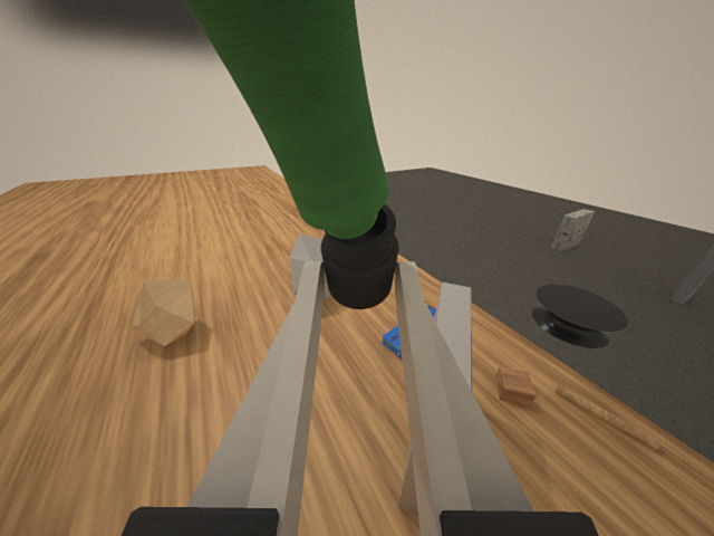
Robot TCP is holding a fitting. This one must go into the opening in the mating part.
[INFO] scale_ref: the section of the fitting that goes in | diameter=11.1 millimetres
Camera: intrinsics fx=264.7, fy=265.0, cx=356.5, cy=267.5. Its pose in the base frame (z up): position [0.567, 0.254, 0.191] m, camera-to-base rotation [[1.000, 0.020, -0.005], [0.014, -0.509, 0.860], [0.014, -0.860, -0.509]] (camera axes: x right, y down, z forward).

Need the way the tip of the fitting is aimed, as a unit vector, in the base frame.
[0.22, 0.44, -0.87]
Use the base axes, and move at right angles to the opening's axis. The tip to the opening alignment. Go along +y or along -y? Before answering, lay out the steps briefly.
Move right ≈ 1.9 mm, along [1.00, 0.03, 0.03]
Move to the far side ≈ 0.7 mm, along [-0.04, 0.91, 0.41]
y: 1.9 × 0.03 + 0.7 × 0.91 = 0.7 mm
So: +y
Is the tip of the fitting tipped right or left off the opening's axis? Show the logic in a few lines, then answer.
Tip at [350, 217]
30 mm back along its center line: [283, 22]
If it were straight, that would be at [342, 10]
The difference has a component of 59.2 px left
At about 9.52 px/mm, that's 59.2 / 9.52 = 6.2 mm
Its rear end leans asin(6.2 / 30) = 12° that way, so its tip points right
So: right
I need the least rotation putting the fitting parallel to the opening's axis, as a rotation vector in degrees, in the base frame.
[-2, 11, 5]
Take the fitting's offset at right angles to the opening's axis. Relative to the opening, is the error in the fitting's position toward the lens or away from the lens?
Toward the lens
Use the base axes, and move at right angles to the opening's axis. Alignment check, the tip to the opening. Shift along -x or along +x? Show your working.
Move right ≈ 1.9 mm, along [1.00, 0.03, 0.03]
Move to the far side ≈ 0.7 mm, along [-0.04, 0.91, 0.41]
x: 1.9 × 1.0 + 0.7 × -0.04 = 1.9 mm
So: +x
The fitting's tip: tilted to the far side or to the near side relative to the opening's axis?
far side
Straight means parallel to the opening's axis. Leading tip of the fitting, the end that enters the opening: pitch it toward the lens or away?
Toward the lens
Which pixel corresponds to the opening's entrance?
[359, 219]
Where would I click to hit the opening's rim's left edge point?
[332, 220]
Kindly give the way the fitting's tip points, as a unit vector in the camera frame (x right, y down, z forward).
[0.21, 0.53, 0.82]
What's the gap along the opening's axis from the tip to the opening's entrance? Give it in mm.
1.2 mm
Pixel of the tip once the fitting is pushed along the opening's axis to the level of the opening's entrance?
[350, 222]
